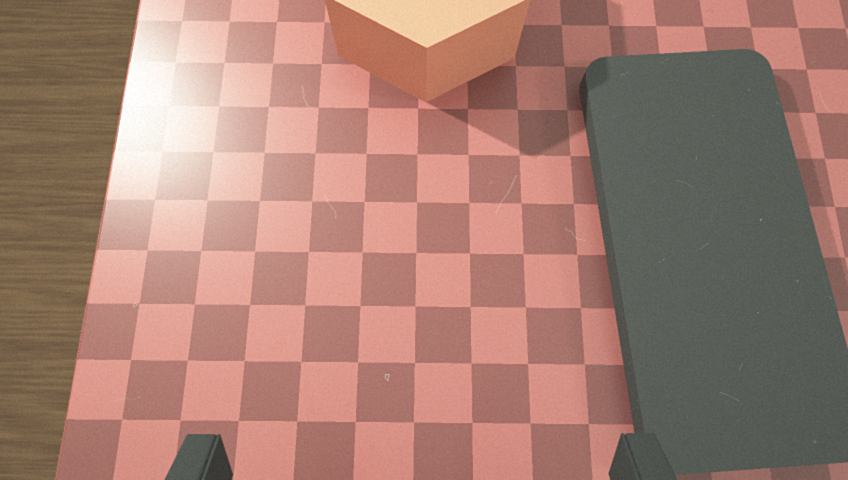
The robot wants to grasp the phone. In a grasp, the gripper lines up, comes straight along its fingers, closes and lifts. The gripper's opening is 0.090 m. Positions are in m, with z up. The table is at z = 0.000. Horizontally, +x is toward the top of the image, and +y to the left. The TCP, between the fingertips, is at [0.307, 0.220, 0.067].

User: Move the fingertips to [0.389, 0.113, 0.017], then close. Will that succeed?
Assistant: No

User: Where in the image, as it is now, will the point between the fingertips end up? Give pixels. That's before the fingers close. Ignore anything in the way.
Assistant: [722, 199]

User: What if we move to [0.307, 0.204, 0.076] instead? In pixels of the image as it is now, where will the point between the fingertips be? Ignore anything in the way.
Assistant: [497, 458]
